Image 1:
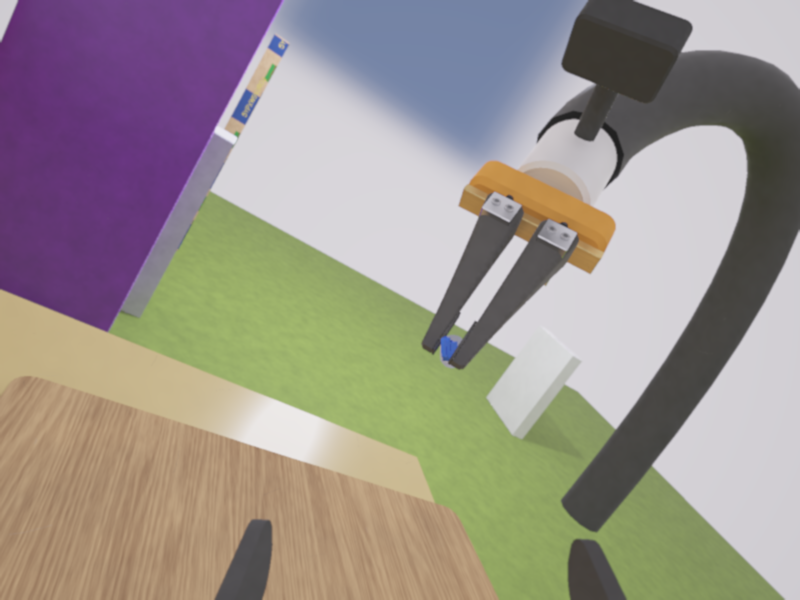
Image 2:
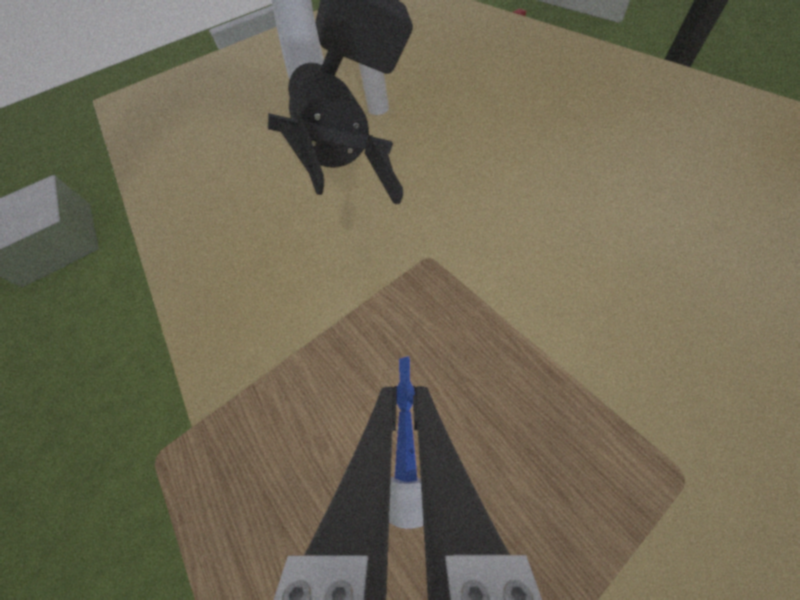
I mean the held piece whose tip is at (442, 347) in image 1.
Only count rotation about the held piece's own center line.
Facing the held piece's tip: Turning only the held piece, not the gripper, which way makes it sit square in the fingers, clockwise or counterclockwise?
clockwise
